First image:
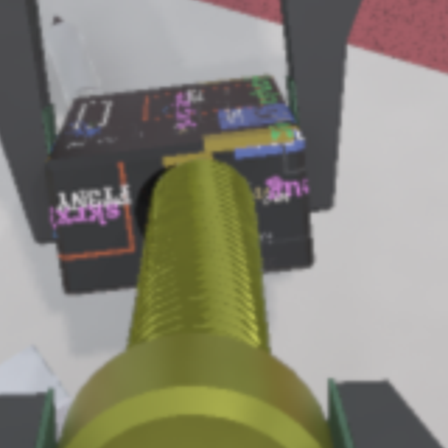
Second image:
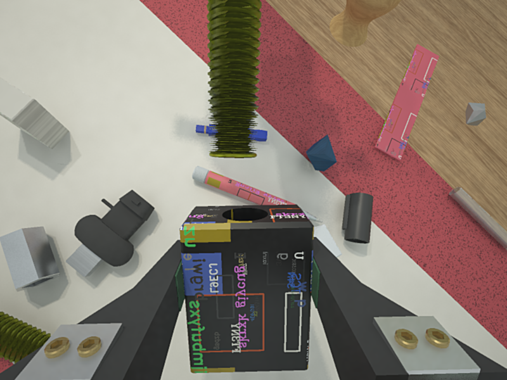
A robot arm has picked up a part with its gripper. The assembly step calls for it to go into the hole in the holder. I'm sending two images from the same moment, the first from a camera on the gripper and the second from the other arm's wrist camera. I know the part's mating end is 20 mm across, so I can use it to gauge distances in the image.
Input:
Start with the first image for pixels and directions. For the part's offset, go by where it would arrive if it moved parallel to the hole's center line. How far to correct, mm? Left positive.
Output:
3.8 mm

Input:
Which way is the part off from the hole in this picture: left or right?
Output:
right
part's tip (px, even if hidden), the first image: (202, 206)
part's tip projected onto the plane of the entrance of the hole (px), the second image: (234, 219)
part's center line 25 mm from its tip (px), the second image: (233, 90)
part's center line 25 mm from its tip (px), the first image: (201, 251)

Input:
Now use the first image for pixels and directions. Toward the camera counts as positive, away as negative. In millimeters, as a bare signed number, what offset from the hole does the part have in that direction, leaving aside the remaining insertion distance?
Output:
8.5
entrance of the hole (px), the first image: (183, 211)

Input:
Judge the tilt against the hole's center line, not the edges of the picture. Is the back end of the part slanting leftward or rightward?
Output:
It slants leftward.
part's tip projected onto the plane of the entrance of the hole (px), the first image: (199, 171)
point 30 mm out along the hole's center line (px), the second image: (243, 147)
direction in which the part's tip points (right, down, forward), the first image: [0.03, -0.27, 0.96]
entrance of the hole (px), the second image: (245, 213)

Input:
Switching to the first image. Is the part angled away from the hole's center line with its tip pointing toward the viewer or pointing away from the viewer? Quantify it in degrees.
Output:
1° toward
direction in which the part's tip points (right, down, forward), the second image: [-0.02, 0.98, 0.20]
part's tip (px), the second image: (233, 156)
